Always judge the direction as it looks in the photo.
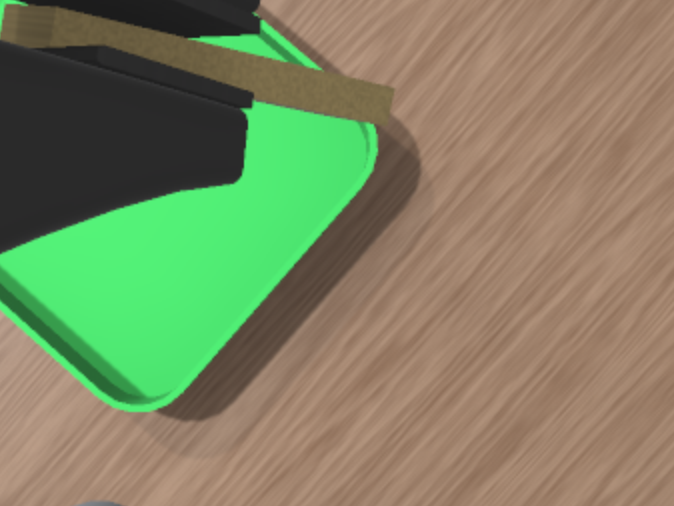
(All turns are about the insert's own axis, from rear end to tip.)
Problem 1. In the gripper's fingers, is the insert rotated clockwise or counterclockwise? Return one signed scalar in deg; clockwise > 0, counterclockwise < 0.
9
